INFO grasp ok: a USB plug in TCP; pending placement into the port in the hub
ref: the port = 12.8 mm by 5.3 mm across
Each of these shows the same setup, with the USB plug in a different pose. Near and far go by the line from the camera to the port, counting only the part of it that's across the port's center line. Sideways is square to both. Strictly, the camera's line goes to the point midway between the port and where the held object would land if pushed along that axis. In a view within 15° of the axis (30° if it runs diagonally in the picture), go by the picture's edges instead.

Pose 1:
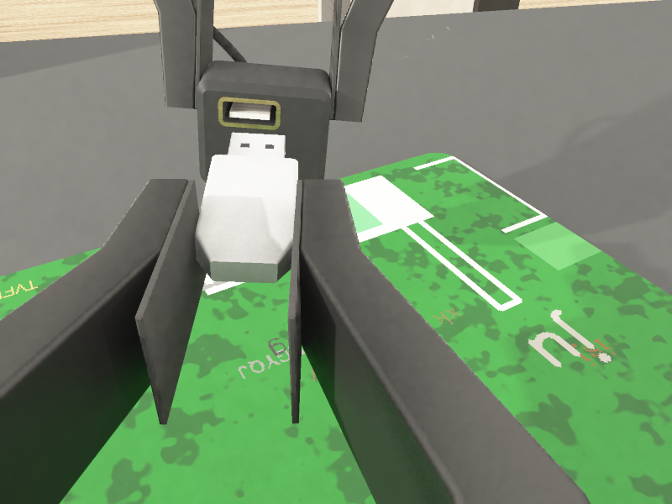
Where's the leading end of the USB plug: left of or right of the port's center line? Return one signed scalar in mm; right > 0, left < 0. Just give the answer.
3.6

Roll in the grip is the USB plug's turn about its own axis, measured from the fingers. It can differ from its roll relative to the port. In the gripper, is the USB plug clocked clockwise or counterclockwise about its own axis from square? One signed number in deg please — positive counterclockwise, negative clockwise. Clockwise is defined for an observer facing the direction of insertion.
-4.1

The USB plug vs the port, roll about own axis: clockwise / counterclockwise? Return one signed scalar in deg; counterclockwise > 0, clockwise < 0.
0.4

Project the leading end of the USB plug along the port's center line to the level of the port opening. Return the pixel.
[262, 122]

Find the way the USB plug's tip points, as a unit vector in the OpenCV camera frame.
[-0.05, -0.63, 0.77]

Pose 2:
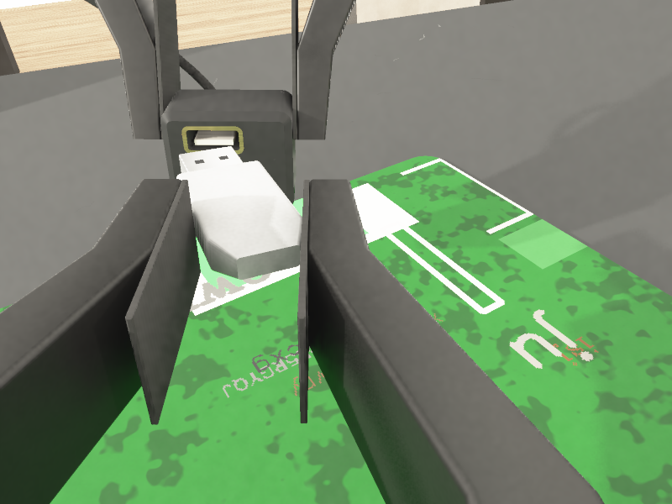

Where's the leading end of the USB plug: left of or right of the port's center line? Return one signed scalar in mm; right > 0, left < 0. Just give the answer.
0.1

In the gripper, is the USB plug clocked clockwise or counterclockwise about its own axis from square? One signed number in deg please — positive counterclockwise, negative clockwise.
0.1

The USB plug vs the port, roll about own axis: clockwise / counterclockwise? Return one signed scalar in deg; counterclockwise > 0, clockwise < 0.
0.0

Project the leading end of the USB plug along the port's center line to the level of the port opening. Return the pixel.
[215, 134]

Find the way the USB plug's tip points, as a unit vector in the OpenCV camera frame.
[-0.40, -0.51, 0.76]

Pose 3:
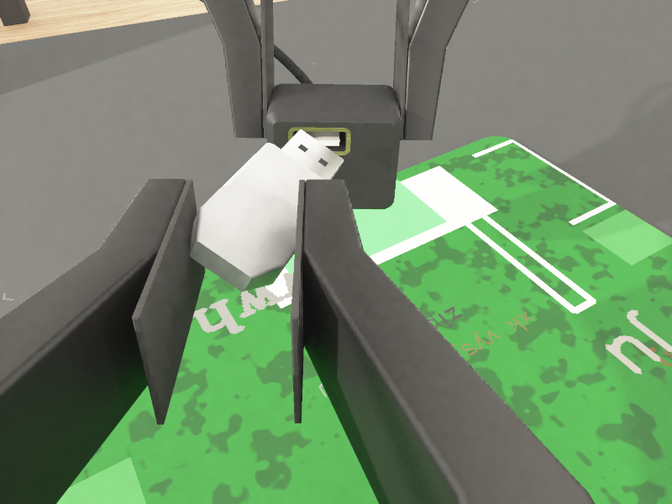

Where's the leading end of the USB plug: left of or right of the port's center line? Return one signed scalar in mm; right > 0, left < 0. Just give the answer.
-0.1

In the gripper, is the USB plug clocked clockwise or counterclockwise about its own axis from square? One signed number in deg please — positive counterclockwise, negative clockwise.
-27.7

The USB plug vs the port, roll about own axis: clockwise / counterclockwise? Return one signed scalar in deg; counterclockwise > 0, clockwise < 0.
-27.4

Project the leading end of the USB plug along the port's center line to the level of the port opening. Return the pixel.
[319, 132]

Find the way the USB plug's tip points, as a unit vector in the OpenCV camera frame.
[0.35, -0.57, 0.75]

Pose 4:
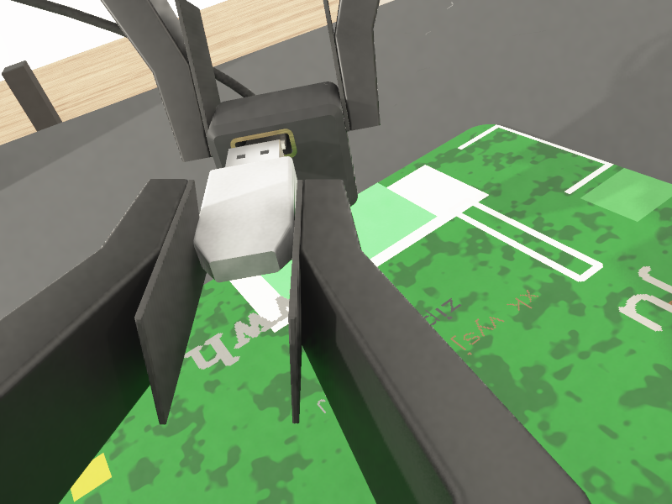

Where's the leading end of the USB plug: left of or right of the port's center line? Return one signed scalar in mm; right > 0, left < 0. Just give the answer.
-1.5

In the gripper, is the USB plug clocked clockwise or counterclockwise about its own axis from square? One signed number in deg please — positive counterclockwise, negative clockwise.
10.3

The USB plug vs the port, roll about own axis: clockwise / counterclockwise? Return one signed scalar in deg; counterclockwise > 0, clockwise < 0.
-0.9

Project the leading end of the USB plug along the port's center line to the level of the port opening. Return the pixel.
[257, 147]

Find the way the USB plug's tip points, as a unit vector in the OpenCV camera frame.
[-0.07, -0.57, 0.82]

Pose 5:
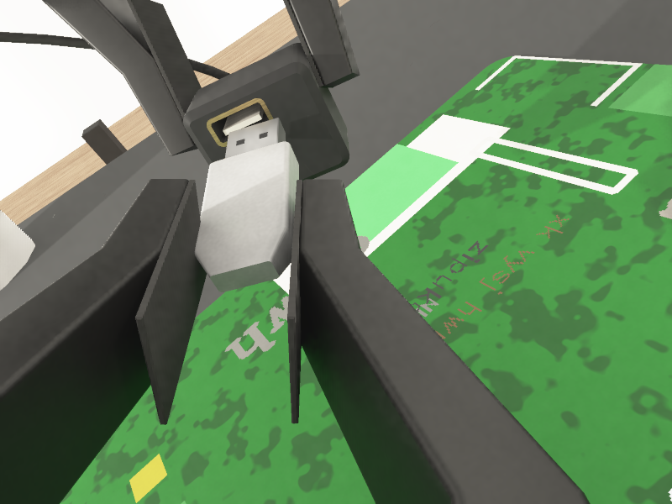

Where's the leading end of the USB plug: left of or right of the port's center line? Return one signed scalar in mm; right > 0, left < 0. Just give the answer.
4.2

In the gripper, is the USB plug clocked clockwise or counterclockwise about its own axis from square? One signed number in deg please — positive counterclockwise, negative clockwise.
18.3

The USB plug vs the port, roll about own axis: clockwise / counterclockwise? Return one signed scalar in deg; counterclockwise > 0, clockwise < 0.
-6.9

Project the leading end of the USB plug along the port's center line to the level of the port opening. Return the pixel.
[258, 124]

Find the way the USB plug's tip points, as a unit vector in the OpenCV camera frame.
[-0.05, -0.69, 0.72]
